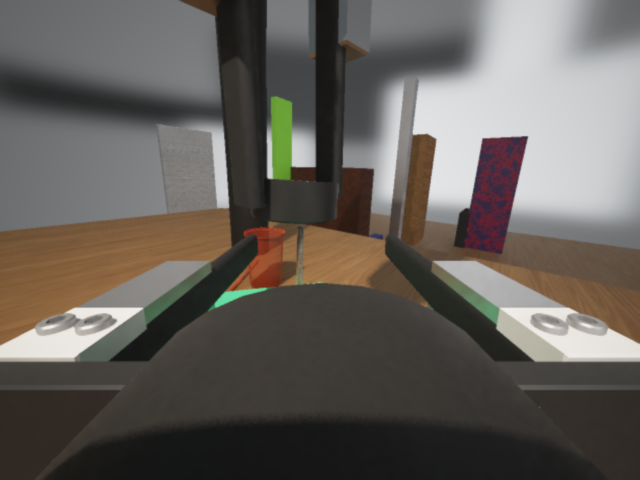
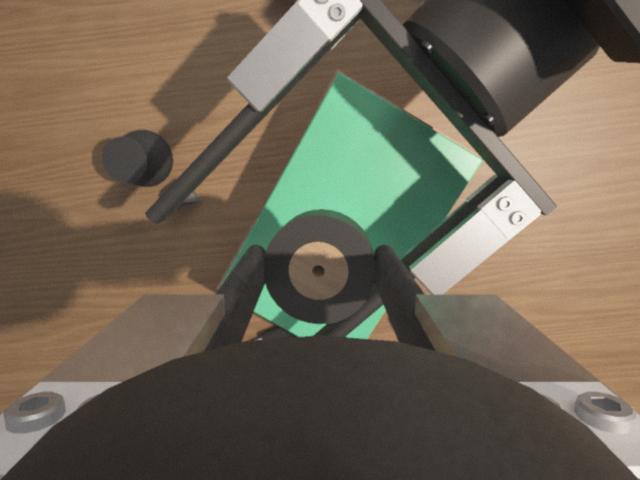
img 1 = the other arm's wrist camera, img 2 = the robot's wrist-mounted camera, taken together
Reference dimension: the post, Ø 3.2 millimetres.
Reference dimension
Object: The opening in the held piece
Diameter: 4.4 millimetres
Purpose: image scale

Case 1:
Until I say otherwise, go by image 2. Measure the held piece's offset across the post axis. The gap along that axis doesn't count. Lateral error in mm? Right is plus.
3 mm
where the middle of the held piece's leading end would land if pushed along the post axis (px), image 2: [322, 256]
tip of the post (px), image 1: [300, 226]
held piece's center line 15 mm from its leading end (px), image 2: [318, 269]
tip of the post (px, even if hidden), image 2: [315, 254]
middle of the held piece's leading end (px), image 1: [294, 216]
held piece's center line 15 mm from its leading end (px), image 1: [295, 184]
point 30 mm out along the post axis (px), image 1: [300, 162]
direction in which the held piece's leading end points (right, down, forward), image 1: [-0.07, 0.98, 0.21]
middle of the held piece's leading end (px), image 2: [322, 259]
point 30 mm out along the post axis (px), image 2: [311, 275]
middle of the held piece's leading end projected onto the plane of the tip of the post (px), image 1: [294, 227]
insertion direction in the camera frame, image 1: [-0.03, 0.97, 0.24]
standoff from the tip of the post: 0.005 m

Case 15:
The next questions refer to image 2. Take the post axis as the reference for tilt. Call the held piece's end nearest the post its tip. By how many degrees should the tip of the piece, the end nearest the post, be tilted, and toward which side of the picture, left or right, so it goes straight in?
3° to the left

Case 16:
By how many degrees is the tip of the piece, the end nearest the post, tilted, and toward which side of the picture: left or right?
3° to the right
